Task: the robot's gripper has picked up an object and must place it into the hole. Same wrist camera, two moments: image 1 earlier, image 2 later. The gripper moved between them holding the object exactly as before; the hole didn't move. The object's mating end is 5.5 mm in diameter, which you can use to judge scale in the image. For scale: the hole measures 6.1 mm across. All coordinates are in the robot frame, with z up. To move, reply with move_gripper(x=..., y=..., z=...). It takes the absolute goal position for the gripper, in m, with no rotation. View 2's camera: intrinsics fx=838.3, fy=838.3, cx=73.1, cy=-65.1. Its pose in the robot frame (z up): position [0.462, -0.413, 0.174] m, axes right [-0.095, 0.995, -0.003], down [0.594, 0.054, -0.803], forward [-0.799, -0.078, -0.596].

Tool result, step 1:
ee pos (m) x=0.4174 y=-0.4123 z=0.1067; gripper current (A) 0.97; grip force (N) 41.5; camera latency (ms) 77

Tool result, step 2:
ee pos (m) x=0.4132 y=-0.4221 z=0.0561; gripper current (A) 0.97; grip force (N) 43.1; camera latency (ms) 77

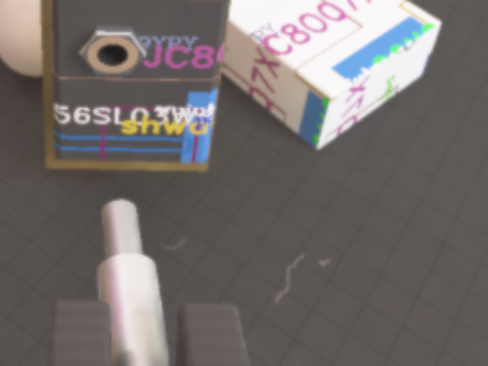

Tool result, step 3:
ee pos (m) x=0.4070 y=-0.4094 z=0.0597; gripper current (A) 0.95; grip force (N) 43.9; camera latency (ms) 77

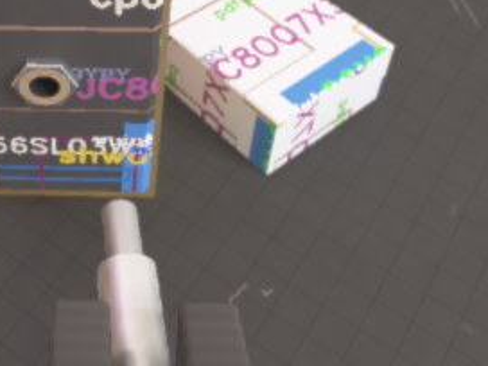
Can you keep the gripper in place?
move_gripper(x=0.4070, y=-0.4094, z=0.0597)

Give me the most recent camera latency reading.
77 ms

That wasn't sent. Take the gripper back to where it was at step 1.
move_gripper(x=0.4174, y=-0.4123, z=0.1067)
